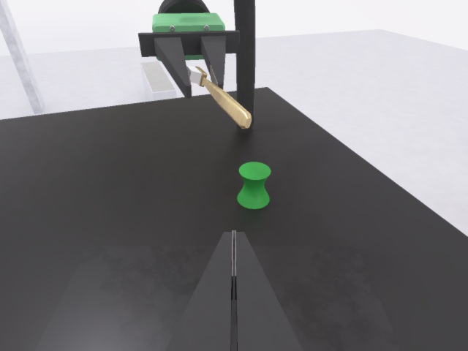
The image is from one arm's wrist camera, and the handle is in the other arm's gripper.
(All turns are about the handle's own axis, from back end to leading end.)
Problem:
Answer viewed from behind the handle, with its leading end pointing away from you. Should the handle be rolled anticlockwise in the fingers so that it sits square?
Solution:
No

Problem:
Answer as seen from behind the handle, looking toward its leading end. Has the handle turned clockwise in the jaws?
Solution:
No

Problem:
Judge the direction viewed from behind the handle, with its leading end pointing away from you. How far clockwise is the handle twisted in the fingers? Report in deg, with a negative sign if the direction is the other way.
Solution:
-19
